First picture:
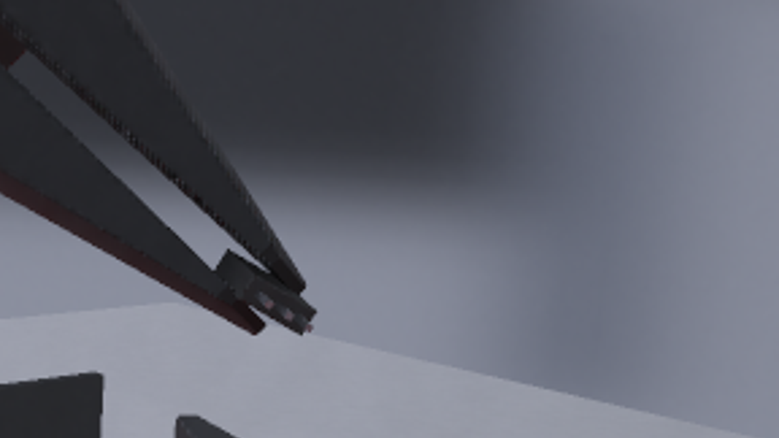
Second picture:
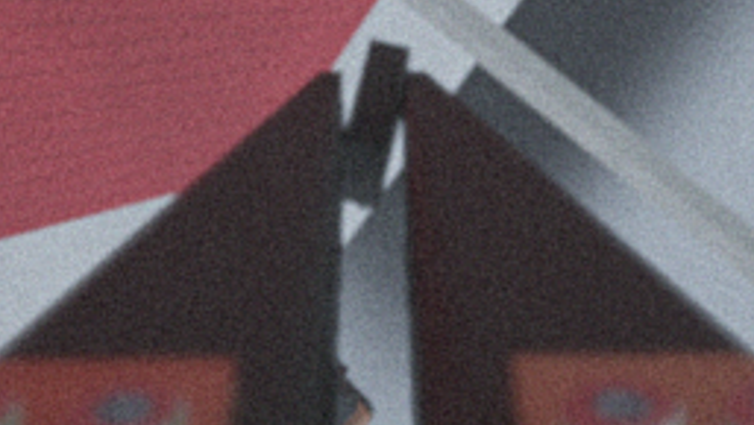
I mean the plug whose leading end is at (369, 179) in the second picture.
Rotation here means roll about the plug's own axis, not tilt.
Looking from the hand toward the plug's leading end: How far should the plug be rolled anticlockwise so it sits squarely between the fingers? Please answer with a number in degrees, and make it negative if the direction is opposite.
14.1
